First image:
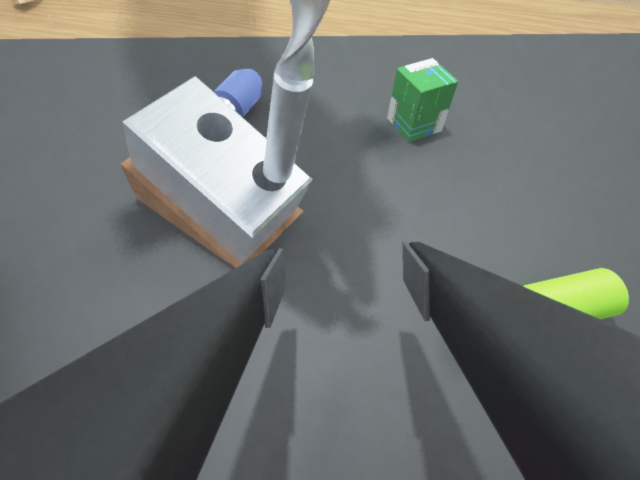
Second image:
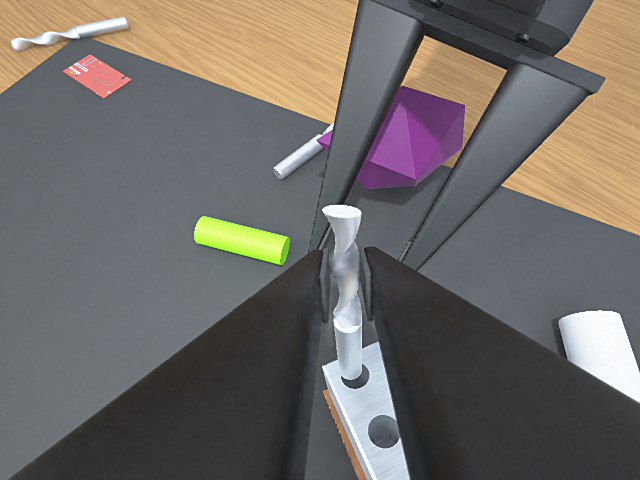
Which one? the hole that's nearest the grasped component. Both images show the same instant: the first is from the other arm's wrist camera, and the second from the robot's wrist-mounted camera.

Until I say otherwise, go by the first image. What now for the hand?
Swing the grasped component's rear end 7° right, pivoting on its leading end. Move the grasped component 2 mm left. Then guide it straight in.
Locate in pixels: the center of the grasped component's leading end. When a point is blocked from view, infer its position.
[277, 172]
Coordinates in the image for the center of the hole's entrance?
[269, 175]
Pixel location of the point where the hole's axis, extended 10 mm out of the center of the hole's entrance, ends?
[275, 160]
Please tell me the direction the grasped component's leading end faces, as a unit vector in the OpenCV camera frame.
[-0.19, 0.44, 0.88]
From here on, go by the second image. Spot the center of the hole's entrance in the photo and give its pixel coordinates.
[355, 375]
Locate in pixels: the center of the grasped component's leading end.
[350, 369]
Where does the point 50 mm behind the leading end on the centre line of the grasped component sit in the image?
[347, 309]
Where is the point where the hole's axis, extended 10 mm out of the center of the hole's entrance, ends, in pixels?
[353, 363]
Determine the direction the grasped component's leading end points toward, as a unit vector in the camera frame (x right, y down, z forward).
[0.08, 0.67, 0.74]
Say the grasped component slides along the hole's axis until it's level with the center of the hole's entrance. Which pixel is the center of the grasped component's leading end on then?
[351, 372]
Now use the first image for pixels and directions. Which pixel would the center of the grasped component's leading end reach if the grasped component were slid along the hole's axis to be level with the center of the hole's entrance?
[275, 176]
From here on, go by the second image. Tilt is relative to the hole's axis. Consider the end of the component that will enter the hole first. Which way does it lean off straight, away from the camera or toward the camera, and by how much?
Away from the camera, 6°
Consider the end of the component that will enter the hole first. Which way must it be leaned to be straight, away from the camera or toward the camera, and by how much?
Toward the camera, 6°
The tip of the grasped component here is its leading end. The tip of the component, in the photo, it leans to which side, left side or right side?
left
